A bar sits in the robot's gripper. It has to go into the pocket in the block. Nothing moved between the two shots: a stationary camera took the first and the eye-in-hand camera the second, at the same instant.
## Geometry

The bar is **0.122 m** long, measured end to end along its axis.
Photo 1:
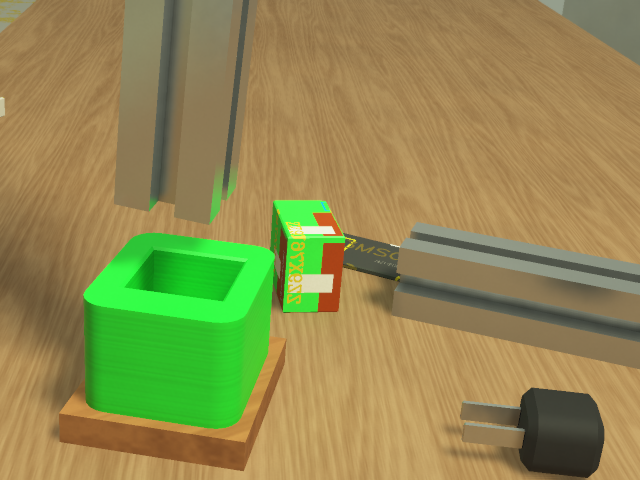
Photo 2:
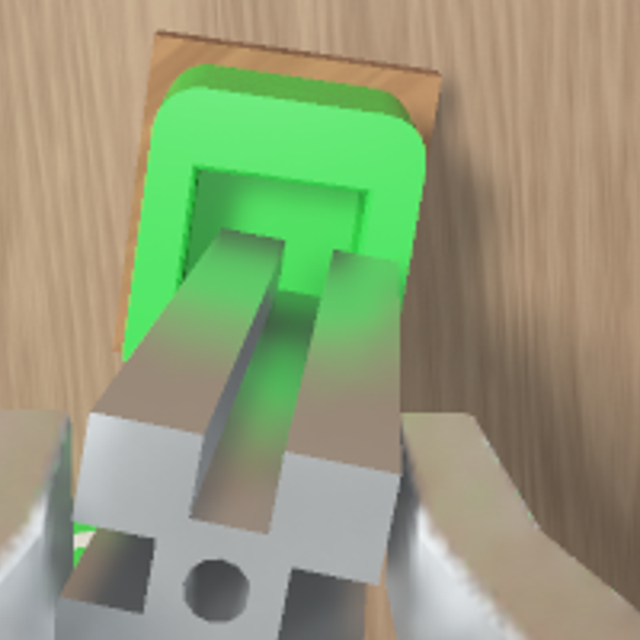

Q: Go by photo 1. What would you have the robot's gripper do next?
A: Swing the bar's rear end 3 degrees to the left and 5 degrees away from the viewer, pivoting on its tip. Shift the bar 4 mm to the right and 6 mm toward the viewer. Then slide it straight in.
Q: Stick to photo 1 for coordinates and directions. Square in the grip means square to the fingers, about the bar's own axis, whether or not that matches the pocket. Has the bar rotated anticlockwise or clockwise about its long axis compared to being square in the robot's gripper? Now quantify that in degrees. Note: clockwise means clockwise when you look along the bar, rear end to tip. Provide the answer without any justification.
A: Clockwise, 10 degrees
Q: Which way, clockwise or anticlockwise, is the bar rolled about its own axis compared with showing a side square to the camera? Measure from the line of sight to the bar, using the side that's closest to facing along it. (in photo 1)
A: Clockwise
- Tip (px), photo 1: (177, 195)
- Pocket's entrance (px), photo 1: (186, 272)
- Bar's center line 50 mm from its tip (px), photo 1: (190, 39)
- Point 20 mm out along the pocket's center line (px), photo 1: (188, 213)
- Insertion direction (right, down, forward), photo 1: [-0.08, 0.92, 0.39]
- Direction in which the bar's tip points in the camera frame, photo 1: [-0.14, 0.88, 0.45]
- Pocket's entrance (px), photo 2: (269, 264)
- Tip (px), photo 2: (293, 330)
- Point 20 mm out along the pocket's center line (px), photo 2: (268, 292)
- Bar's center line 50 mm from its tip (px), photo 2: (271, 404)
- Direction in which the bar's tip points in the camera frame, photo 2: [0.12, -0.16, 0.98]
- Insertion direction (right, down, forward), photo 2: [0.05, -0.23, 0.97]
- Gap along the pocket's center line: 24 mm
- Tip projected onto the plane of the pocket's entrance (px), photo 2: (293, 295)
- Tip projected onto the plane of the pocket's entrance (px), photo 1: (175, 263)
